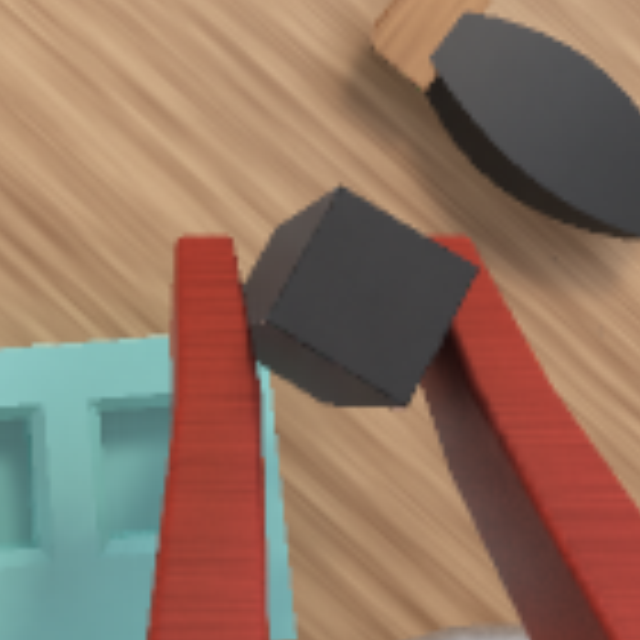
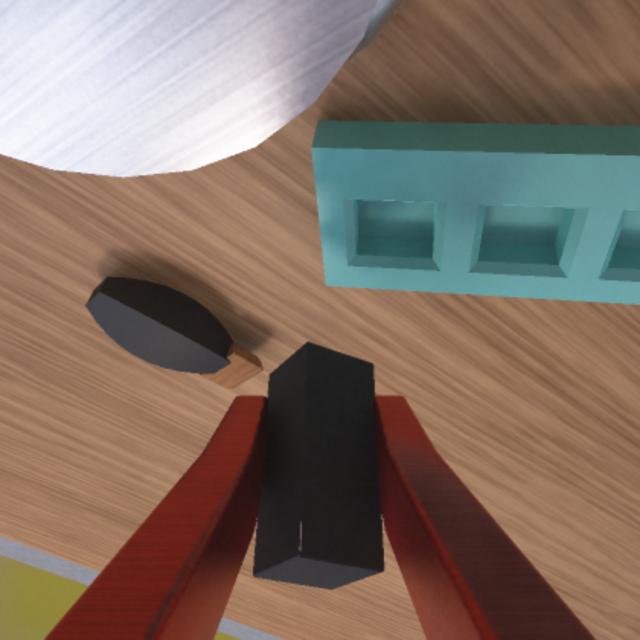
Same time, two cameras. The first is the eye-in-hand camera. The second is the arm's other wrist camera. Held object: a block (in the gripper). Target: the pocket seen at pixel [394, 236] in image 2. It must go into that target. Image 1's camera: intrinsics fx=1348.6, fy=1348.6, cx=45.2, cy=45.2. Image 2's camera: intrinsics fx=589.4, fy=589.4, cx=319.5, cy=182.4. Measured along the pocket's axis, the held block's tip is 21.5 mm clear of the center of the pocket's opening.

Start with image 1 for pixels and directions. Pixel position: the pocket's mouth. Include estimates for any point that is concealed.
(167, 471)
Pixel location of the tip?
(299, 315)
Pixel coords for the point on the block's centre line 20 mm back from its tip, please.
(333, 305)
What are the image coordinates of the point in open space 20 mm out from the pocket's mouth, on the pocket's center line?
(201, 487)
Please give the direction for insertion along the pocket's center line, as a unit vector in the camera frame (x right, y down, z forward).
[-0.13, 0.20, 0.97]
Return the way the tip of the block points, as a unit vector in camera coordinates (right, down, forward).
[-0.02, 0.25, 0.97]
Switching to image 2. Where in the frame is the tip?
(320, 367)
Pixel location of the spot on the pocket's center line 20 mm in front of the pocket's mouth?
(389, 309)
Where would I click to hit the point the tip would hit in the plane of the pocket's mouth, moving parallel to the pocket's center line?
(331, 291)
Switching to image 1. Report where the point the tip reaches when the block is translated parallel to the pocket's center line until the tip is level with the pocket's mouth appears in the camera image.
(254, 316)
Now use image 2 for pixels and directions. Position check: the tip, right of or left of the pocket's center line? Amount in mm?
13 mm left
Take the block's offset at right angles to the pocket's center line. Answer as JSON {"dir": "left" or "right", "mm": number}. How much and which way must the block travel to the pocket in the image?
{"dir": "right", "mm": 13}
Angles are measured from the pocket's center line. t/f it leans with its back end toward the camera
false
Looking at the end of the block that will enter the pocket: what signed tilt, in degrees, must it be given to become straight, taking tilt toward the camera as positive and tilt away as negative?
-3°
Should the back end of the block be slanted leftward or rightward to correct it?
It should be slanted leftward.
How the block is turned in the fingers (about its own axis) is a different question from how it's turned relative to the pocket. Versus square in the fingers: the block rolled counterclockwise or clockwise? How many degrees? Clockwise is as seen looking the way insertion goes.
32 degrees clockwise
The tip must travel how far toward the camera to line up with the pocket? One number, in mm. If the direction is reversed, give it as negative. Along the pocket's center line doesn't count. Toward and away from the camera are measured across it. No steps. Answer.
22
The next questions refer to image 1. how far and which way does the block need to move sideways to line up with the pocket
14 mm left
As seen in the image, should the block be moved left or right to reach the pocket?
Left
